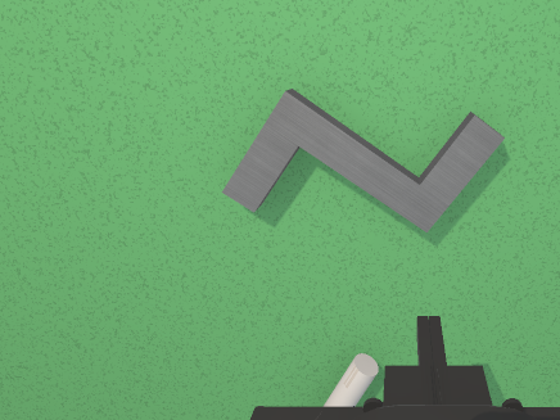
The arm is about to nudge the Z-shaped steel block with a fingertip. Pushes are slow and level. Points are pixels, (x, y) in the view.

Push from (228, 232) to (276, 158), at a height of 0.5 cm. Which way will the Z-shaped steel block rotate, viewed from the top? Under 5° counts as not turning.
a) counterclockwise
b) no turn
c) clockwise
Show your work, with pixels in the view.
In the view, it goes mostly up.
The center of mass is at (361, 162).
The push's line passes left of the center of mass.
Pushing up, left of the center of mass, turns it clockwise.
Answer: c
